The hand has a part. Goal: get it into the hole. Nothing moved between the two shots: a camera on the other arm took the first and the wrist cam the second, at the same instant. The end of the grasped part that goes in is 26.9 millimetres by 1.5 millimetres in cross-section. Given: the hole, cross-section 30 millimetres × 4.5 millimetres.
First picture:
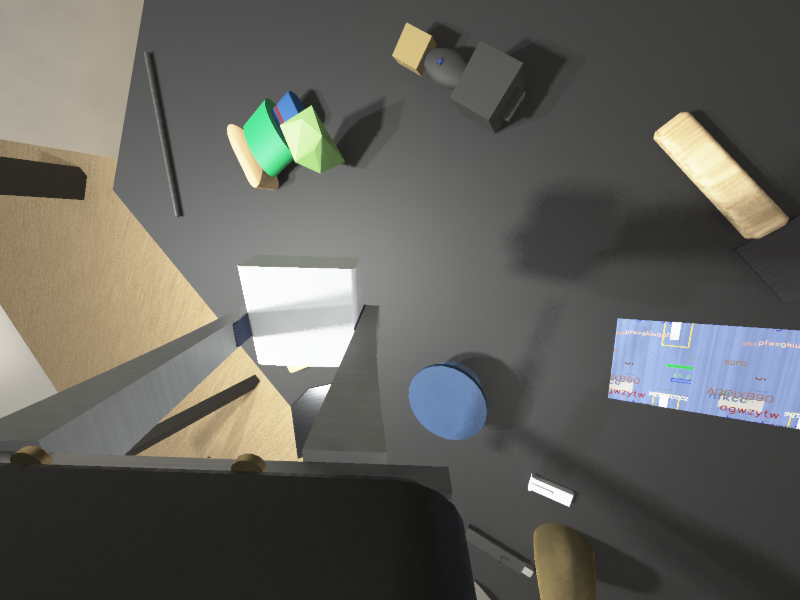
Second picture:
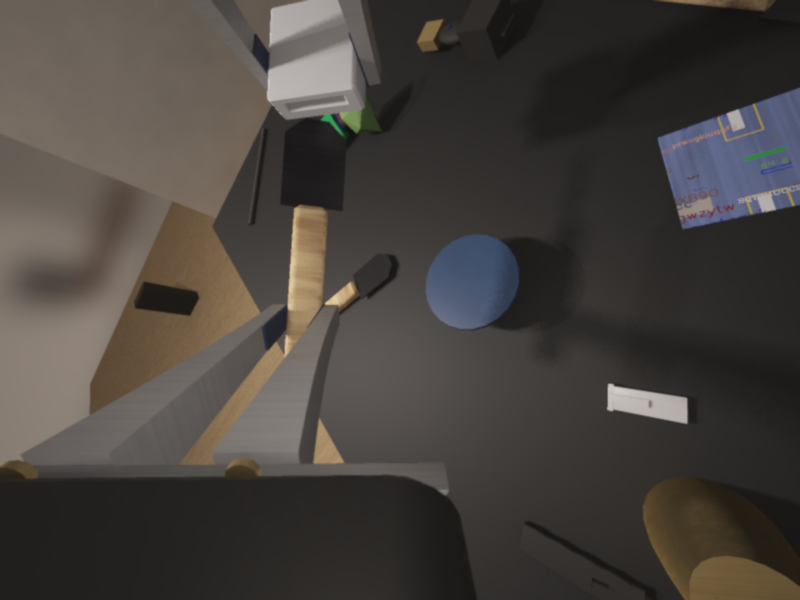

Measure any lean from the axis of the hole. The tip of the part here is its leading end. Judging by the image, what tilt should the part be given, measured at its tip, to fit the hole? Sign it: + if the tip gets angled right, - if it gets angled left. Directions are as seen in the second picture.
-2°

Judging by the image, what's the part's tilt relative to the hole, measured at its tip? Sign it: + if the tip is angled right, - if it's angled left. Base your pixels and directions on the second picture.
2°

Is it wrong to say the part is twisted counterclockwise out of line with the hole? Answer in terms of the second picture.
Yes

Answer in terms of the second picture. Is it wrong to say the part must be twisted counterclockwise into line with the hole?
No

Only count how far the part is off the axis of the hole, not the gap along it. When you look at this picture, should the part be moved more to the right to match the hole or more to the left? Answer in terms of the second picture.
left

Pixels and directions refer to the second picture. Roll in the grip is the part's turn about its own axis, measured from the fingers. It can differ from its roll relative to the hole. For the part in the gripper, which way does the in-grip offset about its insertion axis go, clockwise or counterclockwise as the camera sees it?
clockwise

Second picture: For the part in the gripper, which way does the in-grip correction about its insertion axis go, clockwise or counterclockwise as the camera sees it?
counterclockwise

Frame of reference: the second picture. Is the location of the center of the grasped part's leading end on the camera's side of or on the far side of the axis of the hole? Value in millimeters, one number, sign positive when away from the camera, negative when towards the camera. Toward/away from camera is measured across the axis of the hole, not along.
-6

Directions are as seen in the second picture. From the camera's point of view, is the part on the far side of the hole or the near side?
The near side

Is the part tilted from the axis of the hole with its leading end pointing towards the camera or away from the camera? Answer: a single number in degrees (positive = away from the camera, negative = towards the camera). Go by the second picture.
-1

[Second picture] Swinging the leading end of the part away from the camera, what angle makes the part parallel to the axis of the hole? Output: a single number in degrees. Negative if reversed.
+1
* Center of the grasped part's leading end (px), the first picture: (320, 385)
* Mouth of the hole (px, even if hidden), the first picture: (312, 358)
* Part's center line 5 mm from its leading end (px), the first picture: (321, 394)
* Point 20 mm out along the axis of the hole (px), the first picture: (317, 393)
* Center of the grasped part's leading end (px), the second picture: (317, 120)
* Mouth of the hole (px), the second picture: (315, 104)
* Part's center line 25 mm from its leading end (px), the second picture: (314, 173)
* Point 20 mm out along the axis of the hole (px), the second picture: (314, 144)
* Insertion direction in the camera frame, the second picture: [0.02, -1.00, 0.05]
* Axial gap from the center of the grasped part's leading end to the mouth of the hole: 11 mm
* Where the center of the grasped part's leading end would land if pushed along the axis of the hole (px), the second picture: (318, 96)
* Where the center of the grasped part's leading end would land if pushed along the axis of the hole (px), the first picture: (318, 364)
